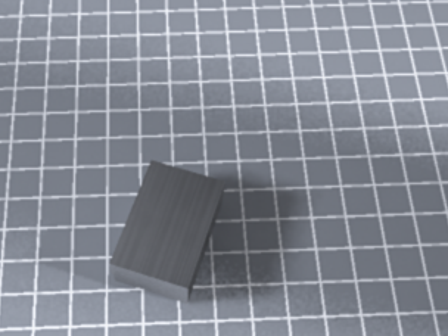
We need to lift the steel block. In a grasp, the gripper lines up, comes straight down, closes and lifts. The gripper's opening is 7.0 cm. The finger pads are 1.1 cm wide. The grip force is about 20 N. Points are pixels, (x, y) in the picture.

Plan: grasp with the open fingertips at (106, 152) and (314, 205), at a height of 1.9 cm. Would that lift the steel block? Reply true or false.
false
